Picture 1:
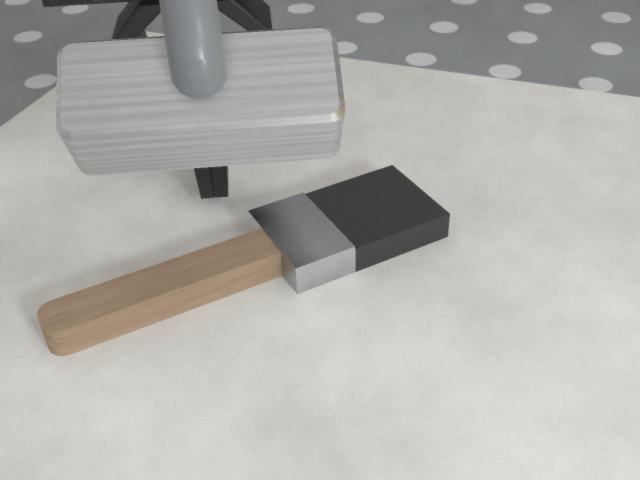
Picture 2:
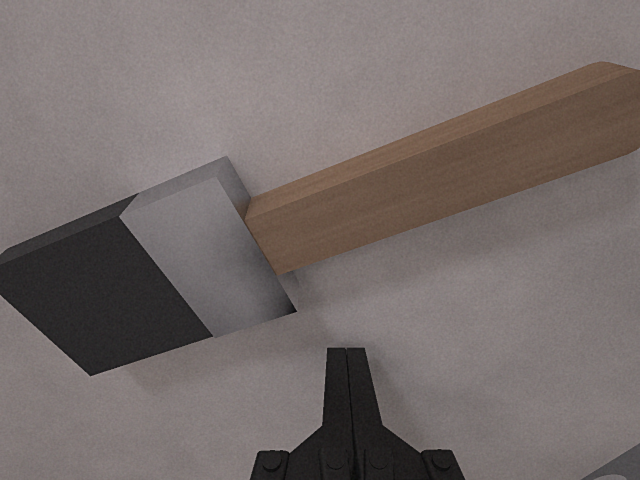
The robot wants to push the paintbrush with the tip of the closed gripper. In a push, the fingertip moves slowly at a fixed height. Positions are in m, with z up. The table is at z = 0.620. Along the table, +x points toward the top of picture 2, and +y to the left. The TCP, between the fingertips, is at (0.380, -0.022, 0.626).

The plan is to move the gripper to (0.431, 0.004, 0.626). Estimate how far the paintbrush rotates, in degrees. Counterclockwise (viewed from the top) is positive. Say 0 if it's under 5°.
0
